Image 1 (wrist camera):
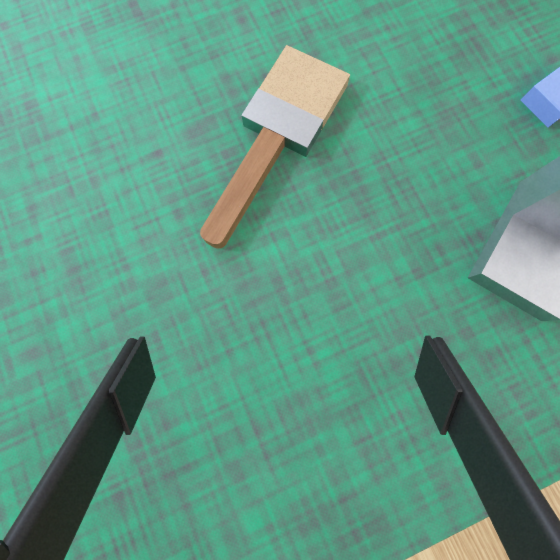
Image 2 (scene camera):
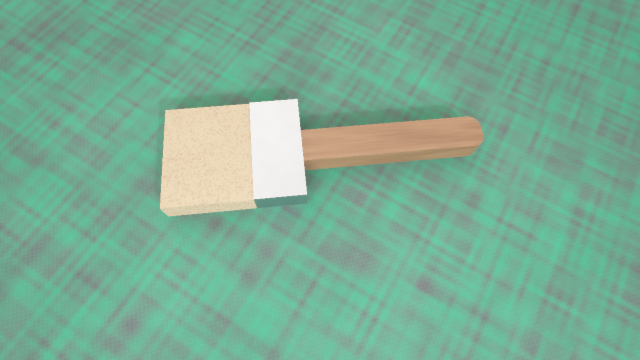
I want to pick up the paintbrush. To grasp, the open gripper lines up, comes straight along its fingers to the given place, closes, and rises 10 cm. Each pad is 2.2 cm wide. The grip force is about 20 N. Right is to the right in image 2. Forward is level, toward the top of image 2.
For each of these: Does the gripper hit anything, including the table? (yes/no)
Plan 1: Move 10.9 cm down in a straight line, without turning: yes
